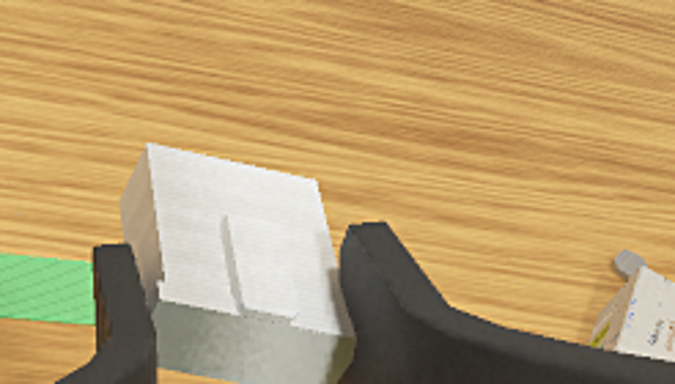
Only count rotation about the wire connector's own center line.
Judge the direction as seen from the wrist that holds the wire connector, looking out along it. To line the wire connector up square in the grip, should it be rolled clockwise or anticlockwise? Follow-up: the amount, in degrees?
20° anticlockwise
